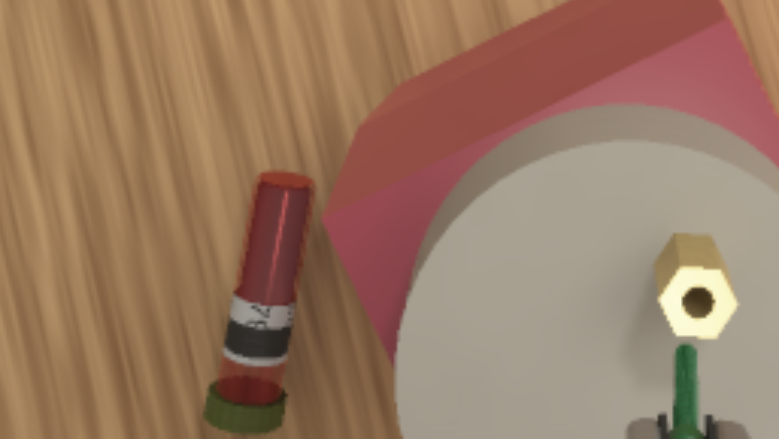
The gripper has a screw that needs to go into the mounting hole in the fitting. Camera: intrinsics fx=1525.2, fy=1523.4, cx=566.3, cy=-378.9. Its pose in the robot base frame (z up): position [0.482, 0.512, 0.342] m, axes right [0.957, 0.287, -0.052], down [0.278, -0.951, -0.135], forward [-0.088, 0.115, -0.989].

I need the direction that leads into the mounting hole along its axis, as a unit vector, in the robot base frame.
[-0.09, 0.10, -0.99]
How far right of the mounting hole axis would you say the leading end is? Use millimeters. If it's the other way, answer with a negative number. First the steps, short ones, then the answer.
Leading end at [686, 354], mounting hole at [698, 302]
Gap along the axis ≈ 14.8 mm
Pushed straight in, it lands at [676, 303]
Its miss has a component of 21.2 px left
Scale that way ≈ 7.25 px/mm
Offset = 21.2 / 7.25 = 2.9 mm
So: -2.9
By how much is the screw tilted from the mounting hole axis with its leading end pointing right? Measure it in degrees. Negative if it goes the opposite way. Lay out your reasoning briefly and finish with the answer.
Leading end at [686, 354]
10 mm back along its center line: [686, 391]
If it were straight, that would be at [693, 392]
The difference has a component of 7.1 px left
At about 8.22 px/mm, that's 7.1 / 8.22 = 0.9 mm
Its back end leans asin(0.9 / 10) = 5° that way, so its leading end points right
So: 5
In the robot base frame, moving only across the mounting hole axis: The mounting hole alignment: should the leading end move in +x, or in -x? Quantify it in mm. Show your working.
Move right ≈ 2.9 mm, along [0.88, 0.47, -0.03]
Move away from the camera ≈ 0.4 mm, along [0.46, -0.88, -0.13]
x: 2.9 × 0.88 + 0.4 × 0.46 = 2.7 mm
So: 2.7 mm +x
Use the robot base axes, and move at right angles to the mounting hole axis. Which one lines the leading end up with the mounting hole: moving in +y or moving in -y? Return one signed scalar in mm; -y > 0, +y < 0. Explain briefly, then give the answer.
Move right ≈ 2.9 mm, along [0.88, 0.47, -0.03]
Move away from the camera ≈ 0.4 mm, along [0.46, -0.88, -0.13]
y: 2.9 × 0.47 + 0.4 × -0.88 = 1.0 mm
So: -1.0
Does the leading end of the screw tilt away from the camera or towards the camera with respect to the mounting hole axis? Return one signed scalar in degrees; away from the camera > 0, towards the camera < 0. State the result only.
1
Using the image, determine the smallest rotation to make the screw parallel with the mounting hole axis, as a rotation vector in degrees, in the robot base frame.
[-1, 5, 1]
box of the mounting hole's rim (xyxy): [681, 286, 714, 319]
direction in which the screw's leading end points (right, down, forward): [0.08, 0.02, 1.00]
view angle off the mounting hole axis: 24 degrees
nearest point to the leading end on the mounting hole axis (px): [709, 352]
